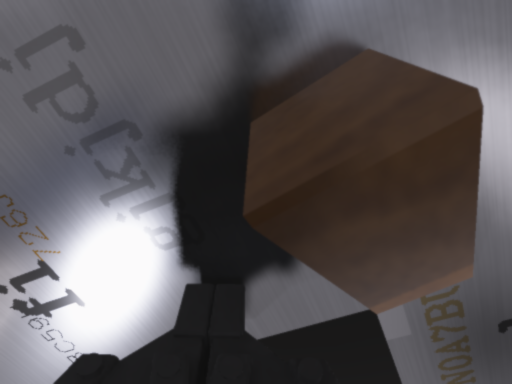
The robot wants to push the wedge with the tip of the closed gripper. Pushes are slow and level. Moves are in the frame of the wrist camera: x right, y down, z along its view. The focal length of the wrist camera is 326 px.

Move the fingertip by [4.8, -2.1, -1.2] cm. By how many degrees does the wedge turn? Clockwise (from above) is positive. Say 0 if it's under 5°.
-46
